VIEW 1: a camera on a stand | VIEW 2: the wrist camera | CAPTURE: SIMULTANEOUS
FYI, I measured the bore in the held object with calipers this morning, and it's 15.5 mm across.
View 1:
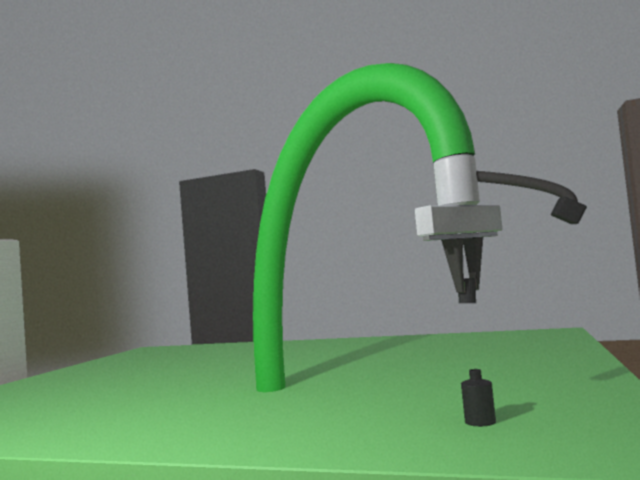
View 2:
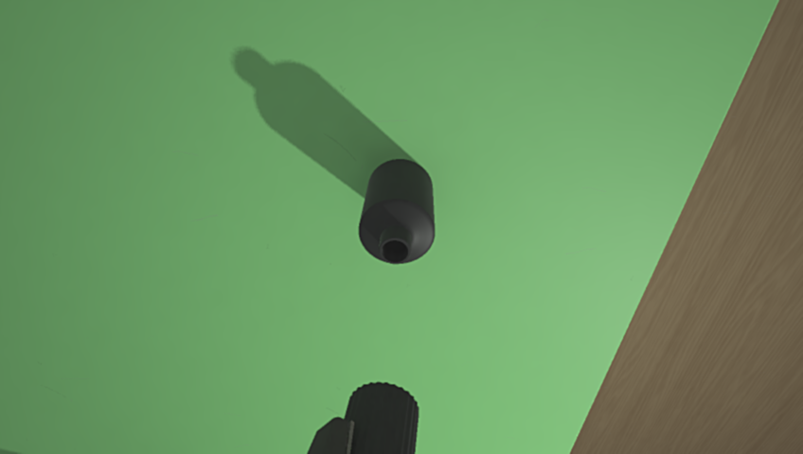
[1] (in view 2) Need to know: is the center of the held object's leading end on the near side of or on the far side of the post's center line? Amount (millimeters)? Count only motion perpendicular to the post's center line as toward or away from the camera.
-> 0.6 mm to the far side
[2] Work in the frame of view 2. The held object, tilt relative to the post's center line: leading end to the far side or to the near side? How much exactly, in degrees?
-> 4° to the far side
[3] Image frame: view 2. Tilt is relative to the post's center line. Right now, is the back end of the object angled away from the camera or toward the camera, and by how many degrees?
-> Toward the camera, 4 degrees
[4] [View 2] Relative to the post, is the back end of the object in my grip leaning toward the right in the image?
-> No
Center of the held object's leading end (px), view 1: (467, 303)
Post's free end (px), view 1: (474, 369)
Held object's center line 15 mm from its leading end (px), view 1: (466, 290)
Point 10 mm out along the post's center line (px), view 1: (474, 361)
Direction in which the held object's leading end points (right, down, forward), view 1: [0.01, 0.99, -0.11]
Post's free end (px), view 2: (395, 251)
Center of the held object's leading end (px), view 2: (383, 407)
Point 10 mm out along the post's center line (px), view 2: (393, 264)
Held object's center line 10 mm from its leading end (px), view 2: (378, 437)
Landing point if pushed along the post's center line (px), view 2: (396, 252)
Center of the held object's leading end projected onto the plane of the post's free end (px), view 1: (474, 370)
